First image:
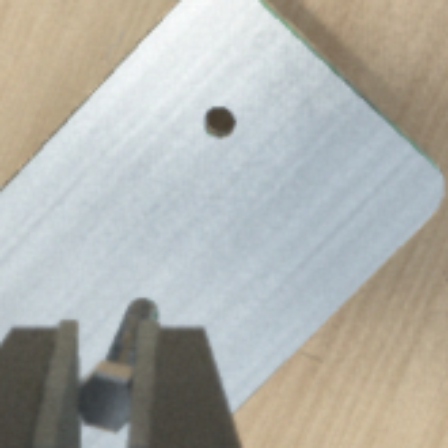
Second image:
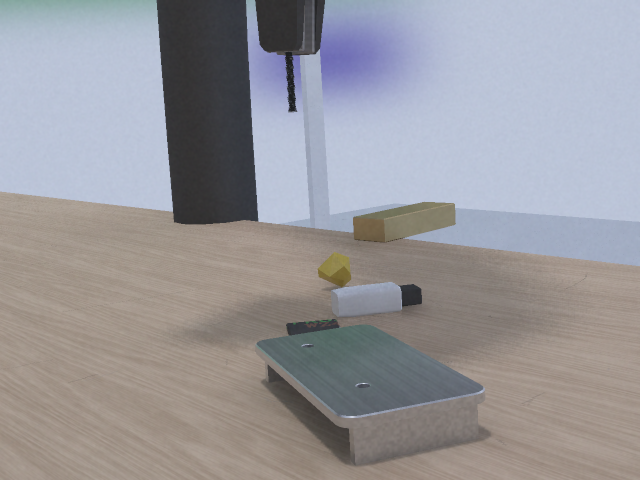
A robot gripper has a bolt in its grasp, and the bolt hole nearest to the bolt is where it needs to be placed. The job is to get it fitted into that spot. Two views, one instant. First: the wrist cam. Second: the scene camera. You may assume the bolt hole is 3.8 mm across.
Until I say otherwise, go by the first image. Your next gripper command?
It's lined up and straight, so slide it straight in.

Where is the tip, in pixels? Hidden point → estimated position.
[143, 312]

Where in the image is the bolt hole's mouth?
[219, 122]

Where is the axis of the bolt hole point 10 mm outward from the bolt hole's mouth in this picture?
[211, 141]

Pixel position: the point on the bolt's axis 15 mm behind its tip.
[118, 372]

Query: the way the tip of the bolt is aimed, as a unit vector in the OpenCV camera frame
[0.12, -0.16, 0.98]

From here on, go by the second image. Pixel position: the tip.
[292, 112]

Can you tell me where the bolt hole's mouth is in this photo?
[308, 345]

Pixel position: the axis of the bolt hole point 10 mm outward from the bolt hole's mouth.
[306, 315]

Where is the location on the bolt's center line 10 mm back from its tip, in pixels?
[290, 79]

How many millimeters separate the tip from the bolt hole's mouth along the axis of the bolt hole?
74 mm

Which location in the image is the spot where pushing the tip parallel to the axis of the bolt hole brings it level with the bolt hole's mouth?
[308, 345]

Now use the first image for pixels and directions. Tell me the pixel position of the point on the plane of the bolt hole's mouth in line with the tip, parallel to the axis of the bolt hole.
[219, 122]
